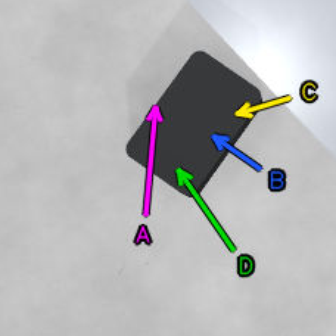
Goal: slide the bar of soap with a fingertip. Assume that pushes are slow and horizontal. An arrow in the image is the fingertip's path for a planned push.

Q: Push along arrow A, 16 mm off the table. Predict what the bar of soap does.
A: It slides, and turns clockwise by about 35° (seen from above).
